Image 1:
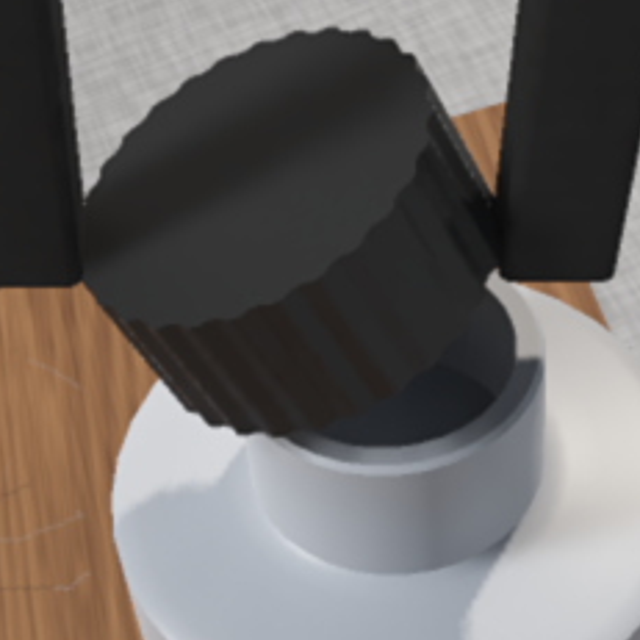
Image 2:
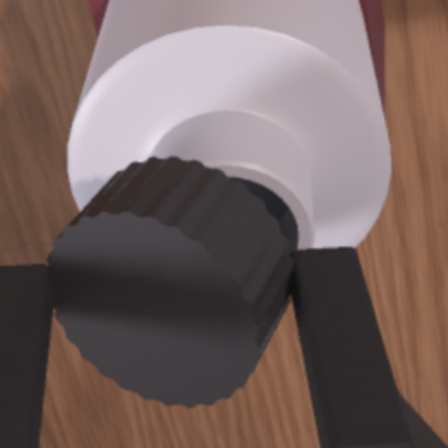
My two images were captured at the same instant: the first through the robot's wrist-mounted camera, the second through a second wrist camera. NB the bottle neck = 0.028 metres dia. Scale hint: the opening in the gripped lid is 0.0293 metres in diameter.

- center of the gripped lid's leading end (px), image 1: (325, 283)
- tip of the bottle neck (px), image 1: (387, 347)
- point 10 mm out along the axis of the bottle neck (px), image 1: (381, 269)
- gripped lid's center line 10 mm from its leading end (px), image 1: (273, 208)
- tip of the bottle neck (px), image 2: (225, 237)
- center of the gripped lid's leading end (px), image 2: (191, 251)
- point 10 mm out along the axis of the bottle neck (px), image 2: (224, 279)
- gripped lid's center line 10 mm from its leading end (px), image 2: (162, 291)
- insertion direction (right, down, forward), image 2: [0.03, -0.44, 0.90]
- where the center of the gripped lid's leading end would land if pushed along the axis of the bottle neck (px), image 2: (193, 224)
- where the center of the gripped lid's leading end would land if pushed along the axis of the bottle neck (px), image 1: (331, 333)
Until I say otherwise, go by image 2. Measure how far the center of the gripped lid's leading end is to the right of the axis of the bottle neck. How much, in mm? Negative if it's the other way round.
-5
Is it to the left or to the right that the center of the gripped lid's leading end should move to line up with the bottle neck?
right
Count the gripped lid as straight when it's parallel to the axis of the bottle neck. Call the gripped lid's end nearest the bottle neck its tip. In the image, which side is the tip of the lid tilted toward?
Right
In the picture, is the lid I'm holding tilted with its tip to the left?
No
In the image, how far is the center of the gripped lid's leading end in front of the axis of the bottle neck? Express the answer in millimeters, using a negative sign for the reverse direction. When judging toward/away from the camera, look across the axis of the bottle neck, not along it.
2
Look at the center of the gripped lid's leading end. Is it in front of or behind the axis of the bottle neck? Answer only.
in front
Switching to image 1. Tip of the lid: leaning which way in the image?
Right
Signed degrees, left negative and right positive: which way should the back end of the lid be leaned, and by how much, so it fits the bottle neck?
+21°
